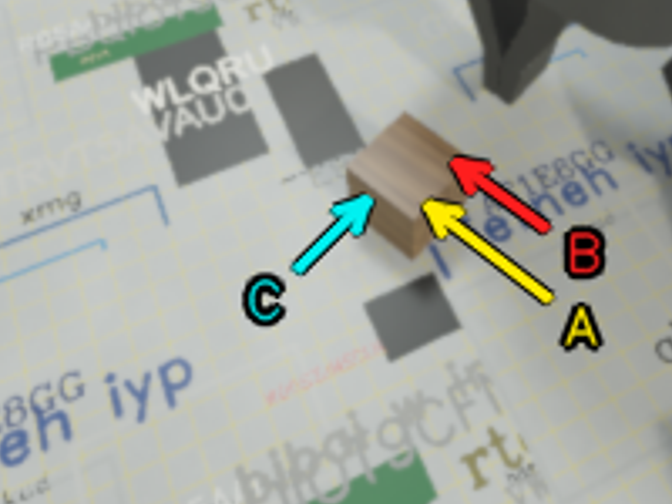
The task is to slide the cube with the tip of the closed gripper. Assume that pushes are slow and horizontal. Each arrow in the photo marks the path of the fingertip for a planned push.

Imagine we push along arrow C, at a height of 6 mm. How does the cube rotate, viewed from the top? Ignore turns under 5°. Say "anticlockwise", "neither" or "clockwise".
clockwise
